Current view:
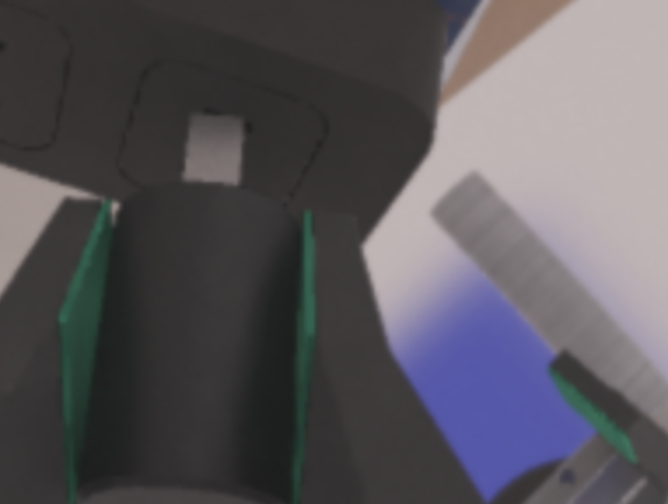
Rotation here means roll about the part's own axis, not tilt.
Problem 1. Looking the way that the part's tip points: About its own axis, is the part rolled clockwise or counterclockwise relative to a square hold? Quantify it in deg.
0 degrees
